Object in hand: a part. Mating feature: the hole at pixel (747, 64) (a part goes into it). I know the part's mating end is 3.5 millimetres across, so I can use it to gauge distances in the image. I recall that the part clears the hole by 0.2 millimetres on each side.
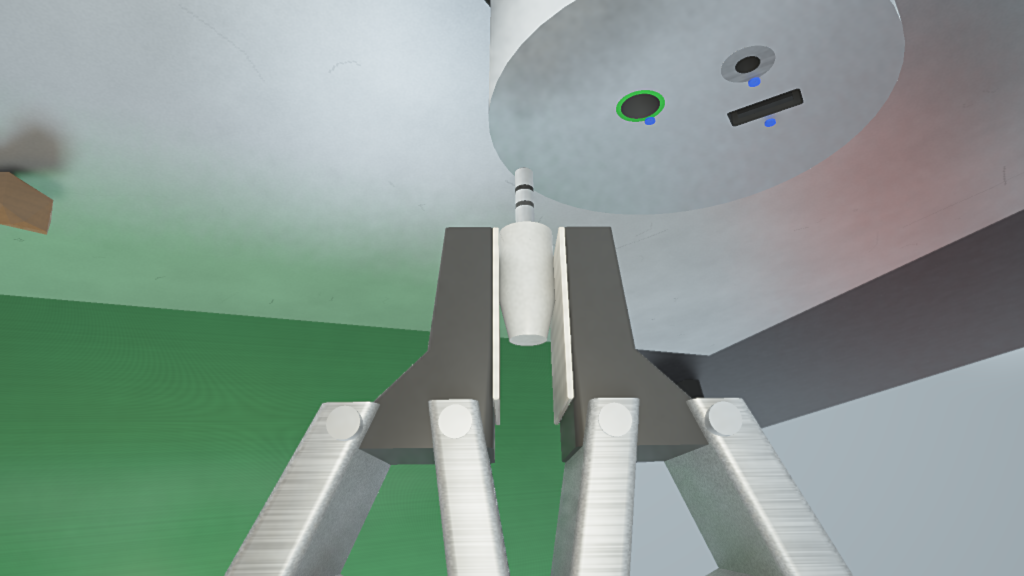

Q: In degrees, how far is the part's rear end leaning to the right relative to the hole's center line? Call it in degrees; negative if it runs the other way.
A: 1
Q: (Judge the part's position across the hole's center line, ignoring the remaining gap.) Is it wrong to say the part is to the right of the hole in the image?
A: Yes
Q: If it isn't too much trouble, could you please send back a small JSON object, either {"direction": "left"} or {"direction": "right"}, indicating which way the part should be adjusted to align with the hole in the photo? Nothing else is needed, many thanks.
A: {"direction": "right"}
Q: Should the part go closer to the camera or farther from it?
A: Closer
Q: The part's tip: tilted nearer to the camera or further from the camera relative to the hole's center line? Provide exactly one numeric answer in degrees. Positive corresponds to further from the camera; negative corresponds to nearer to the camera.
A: 2
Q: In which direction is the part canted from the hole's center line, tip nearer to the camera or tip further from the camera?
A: Further
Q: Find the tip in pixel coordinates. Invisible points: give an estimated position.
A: (523,170)
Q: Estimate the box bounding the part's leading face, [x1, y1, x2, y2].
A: [517, 167, 530, 174]
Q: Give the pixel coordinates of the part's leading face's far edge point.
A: (525,174)
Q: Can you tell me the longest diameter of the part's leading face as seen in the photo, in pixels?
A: 13 px
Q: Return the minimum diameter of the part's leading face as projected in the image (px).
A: 7 px
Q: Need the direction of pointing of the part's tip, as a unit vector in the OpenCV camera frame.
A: [-0.01, -0.92, 0.39]
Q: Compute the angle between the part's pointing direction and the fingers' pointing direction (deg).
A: 0°
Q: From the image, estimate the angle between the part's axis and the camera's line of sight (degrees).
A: 56°
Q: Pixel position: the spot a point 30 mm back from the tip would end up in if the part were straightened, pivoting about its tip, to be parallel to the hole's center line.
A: (525,318)
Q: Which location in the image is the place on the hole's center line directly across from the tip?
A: (755,104)
